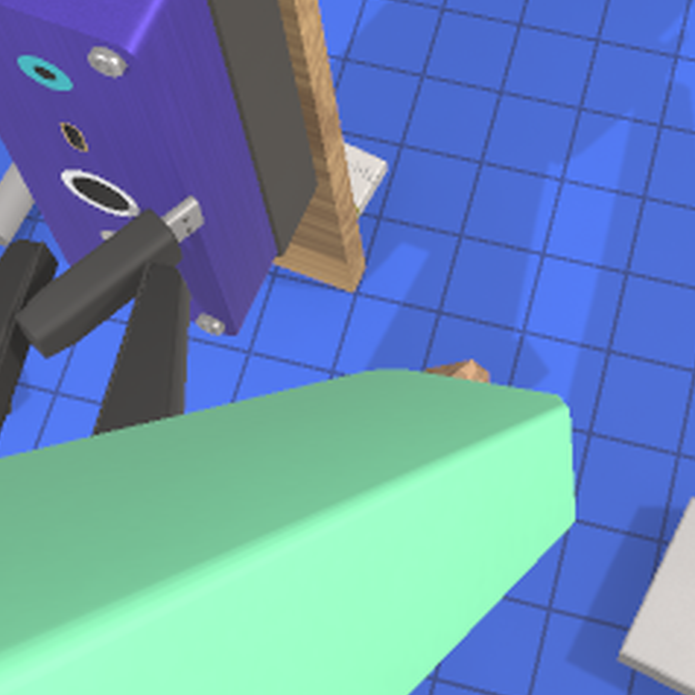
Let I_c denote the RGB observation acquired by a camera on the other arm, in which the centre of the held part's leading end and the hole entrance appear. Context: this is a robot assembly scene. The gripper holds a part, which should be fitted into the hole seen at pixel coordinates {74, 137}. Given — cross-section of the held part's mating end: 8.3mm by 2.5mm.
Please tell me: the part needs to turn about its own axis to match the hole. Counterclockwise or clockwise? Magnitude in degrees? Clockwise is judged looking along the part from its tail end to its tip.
Unclear from this view: somewhere between 10.0 deg clockwise and 19.0 deg counterclockwise. A closer look or another angle would help.
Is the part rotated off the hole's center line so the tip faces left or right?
Right
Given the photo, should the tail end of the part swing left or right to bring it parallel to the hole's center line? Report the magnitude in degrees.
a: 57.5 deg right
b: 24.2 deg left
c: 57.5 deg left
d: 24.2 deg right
d
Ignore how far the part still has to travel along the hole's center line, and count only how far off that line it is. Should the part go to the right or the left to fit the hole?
It should go to the left.
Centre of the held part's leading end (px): (197, 209)
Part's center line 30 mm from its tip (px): (59, 315)
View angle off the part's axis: 77.3 deg
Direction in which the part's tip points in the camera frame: [0.73, -0.58, 0.35]
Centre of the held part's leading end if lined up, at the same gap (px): (69, 146)
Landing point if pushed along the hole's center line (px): (202, 199)
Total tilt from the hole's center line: 25.0 deg
